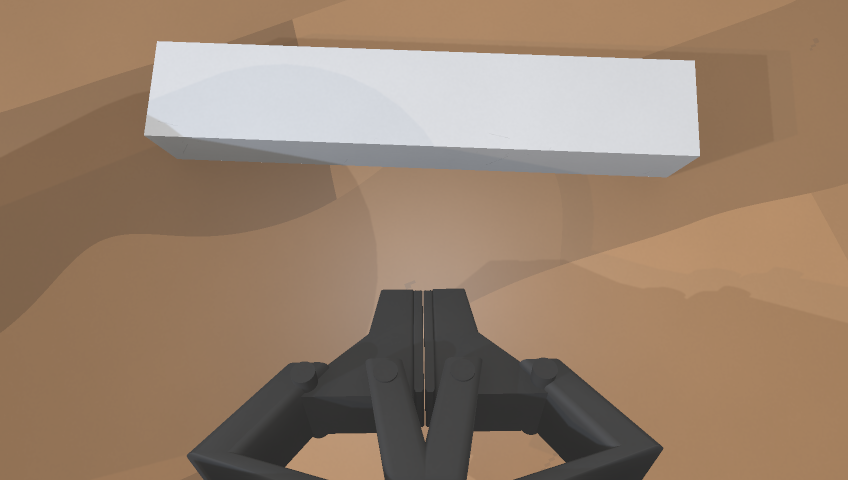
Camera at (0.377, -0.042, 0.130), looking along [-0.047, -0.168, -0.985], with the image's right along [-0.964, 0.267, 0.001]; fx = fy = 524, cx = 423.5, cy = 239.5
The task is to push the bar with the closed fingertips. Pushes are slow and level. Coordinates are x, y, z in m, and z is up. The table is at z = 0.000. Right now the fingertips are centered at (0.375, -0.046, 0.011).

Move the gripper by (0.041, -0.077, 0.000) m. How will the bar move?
It slides, and turns clockwise by about 20° (seen from above).

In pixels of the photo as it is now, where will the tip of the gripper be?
(179, 52)

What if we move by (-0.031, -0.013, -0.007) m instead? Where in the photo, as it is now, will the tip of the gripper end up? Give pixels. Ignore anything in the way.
(530, 226)

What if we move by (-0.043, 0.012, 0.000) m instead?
(621, 310)

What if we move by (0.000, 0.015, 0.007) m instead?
(442, 379)

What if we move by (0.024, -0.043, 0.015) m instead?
(258, 136)

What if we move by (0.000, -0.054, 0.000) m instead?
(364, 96)

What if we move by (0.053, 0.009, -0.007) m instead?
(214, 408)
